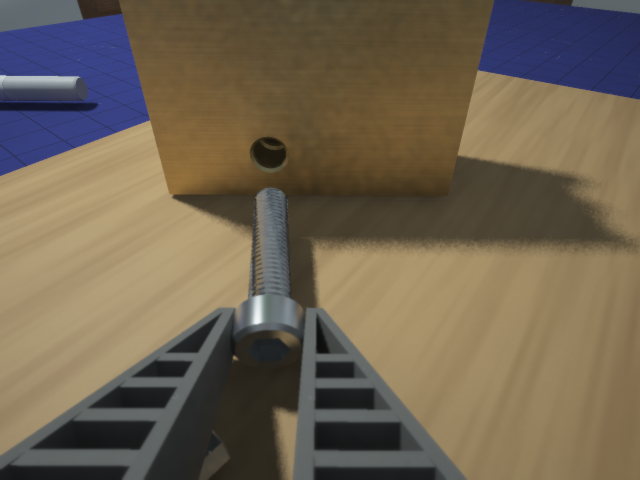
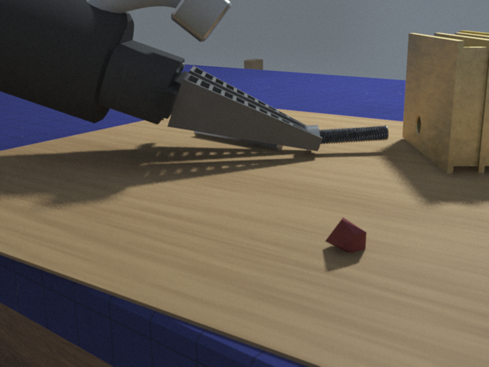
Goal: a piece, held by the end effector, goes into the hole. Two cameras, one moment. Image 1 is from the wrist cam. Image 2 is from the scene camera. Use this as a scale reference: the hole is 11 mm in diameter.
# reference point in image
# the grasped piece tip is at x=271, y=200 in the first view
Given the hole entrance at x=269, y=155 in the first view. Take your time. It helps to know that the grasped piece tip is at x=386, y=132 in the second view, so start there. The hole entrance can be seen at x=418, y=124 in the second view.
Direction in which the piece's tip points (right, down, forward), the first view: [-0.08, -0.65, 0.76]

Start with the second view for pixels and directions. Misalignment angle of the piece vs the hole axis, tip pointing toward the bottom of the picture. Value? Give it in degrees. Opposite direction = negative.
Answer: -2.9

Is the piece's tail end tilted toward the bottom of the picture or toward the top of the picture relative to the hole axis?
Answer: Down

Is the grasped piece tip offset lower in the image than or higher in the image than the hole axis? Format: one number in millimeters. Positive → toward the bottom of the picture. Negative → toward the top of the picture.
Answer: 5.0

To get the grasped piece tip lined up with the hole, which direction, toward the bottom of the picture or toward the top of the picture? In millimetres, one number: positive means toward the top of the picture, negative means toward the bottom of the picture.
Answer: 5.0
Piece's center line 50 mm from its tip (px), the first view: x=269, y=340

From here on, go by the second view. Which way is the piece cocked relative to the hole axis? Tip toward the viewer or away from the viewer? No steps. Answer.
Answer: Away

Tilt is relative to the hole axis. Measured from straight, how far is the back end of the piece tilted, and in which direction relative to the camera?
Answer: 4.3°, toward the camera
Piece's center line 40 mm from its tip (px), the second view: x=324, y=136
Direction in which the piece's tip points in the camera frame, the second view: [1.00, -0.07, 0.07]
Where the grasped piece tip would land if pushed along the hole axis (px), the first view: x=277, y=167
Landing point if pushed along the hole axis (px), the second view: x=418, y=132

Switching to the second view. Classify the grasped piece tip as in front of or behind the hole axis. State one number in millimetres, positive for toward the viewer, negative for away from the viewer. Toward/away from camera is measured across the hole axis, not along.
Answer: 1.3

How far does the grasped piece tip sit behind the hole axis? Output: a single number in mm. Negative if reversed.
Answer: -1.3
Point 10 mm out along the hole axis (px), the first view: x=266, y=169
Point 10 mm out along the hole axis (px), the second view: x=402, y=124
